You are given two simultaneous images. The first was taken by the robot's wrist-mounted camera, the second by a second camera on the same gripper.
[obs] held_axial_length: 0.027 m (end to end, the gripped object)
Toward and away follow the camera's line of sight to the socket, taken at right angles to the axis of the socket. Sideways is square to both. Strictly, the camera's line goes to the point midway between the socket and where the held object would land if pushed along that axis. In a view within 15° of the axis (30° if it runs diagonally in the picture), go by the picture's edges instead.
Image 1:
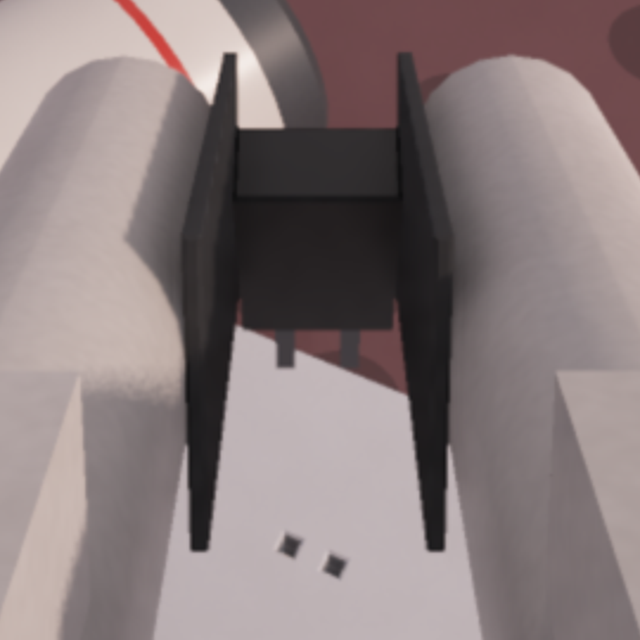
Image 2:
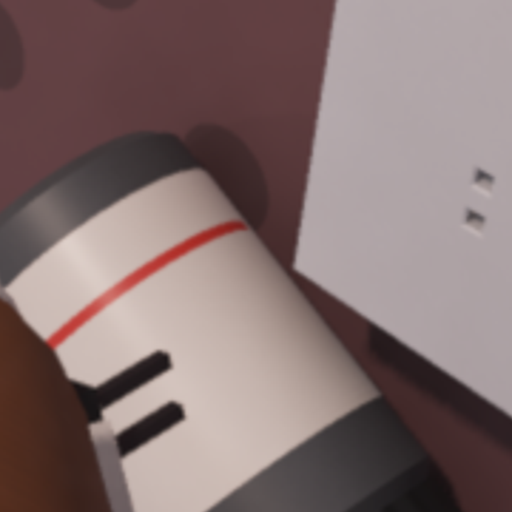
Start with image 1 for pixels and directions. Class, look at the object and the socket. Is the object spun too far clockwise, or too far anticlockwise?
anticlockwise

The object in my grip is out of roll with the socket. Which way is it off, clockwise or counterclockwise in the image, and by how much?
Counterclockwise, by 24°.
